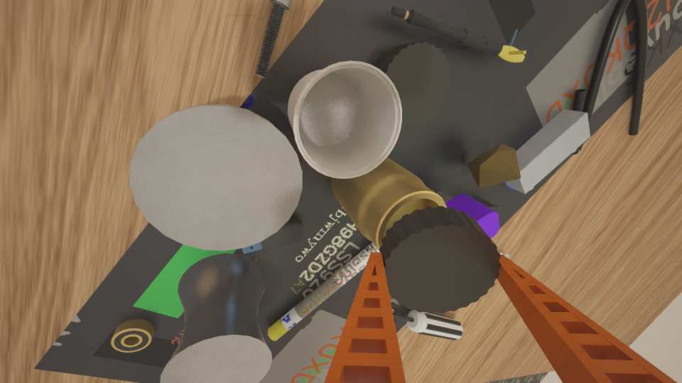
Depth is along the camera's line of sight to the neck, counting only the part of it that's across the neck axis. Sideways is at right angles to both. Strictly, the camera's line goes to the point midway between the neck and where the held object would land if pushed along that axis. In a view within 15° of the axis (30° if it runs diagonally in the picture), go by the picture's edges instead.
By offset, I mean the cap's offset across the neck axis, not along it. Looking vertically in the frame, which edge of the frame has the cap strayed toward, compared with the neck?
The bottom edge

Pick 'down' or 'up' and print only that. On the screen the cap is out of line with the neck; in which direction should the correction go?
up

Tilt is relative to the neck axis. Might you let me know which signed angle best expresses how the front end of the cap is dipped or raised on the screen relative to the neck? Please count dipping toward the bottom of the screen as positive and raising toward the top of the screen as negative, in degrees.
-15.0°

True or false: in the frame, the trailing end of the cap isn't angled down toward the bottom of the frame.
False

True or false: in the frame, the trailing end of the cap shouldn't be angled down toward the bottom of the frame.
True

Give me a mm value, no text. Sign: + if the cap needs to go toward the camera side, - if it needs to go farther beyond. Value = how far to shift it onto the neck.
1.8

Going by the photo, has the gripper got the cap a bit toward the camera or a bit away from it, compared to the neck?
A bit away from the camera, 1.8 mm.

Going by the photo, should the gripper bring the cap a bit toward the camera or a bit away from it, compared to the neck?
A bit toward the camera, 1.8 mm.

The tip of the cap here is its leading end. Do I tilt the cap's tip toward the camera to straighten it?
Yes.
